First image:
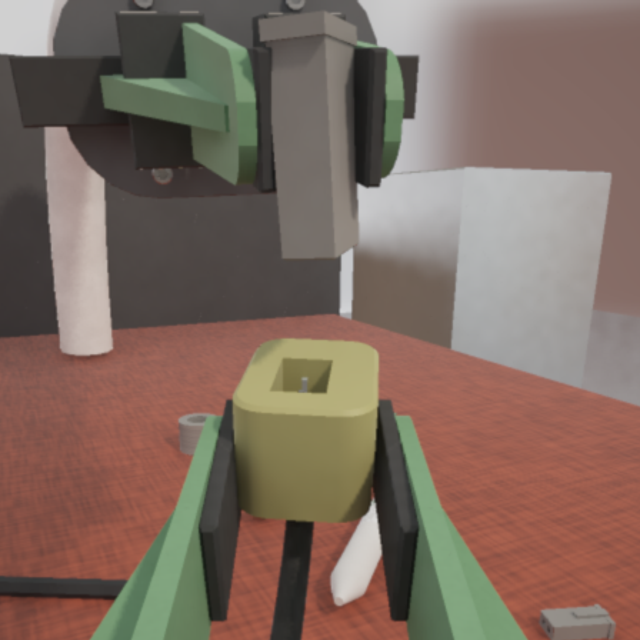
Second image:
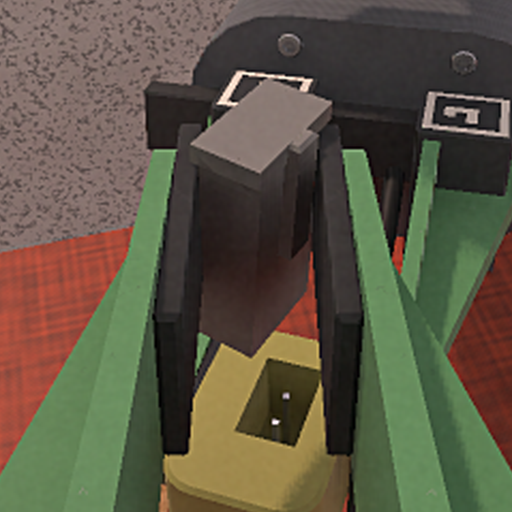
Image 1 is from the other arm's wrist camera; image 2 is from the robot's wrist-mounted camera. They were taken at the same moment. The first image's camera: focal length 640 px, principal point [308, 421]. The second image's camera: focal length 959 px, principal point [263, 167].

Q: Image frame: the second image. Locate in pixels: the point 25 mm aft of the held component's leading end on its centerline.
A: [263, 123]
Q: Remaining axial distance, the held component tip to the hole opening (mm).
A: 15.9 mm
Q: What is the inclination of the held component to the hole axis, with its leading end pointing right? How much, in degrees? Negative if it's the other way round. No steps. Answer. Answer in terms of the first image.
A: 4
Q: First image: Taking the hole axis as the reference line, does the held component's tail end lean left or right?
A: Left
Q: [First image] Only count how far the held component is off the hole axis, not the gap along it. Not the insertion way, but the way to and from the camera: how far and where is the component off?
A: 2.3 mm too far from the camera
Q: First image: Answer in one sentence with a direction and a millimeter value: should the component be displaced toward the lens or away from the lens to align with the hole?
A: It should be displaced 2.3 mm toward the lens.
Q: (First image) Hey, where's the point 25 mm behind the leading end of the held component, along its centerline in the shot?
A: [310, 24]
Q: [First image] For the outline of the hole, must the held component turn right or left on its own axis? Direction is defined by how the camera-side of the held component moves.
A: Right
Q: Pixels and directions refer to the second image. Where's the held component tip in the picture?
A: [253, 312]
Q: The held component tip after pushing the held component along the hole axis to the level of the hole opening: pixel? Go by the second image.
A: [256, 411]
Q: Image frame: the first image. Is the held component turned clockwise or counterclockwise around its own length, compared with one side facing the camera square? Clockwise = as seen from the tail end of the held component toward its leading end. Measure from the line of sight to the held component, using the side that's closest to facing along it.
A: Clockwise
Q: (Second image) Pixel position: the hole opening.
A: [280, 400]
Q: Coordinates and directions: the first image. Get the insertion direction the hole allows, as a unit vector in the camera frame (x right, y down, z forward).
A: [-0.01, 0.89, 0.45]
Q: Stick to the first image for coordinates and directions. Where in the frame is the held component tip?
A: [322, 252]
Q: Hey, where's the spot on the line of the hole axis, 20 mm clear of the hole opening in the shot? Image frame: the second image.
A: [279, 272]
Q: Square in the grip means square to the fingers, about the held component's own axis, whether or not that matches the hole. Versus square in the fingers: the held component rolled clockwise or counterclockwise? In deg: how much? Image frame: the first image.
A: Clockwise, 32°
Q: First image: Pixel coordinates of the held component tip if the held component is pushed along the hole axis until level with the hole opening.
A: [320, 368]
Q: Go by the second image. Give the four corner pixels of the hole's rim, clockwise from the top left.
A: [267, 357], [324, 371], [295, 447], [234, 431]
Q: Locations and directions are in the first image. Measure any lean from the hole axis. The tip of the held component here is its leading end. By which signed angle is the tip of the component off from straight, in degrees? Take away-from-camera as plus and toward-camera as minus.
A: -3°
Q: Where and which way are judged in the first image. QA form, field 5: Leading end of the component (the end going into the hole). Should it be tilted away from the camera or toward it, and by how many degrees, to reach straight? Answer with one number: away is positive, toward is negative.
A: 3°
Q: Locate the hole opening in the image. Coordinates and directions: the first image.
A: [303, 374]
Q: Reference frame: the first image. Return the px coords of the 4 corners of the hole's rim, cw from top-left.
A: [282, 357], [333, 360], [326, 393], [269, 391]
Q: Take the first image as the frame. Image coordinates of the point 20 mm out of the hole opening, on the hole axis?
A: [304, 221]
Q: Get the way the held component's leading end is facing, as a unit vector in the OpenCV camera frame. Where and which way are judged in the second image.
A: [-0.04, 0.78, 0.62]
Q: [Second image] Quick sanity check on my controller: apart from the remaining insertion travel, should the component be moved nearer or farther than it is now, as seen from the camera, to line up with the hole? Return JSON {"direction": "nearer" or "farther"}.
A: {"direction": "farther"}
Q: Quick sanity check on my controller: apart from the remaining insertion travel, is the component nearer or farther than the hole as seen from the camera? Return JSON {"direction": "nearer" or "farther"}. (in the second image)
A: {"direction": "nearer"}
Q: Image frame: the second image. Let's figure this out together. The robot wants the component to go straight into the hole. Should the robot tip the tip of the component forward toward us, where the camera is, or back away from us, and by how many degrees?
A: Forward toward us, 3 degrees.
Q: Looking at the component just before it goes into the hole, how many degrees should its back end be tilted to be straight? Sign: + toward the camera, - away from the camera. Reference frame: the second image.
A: -3°
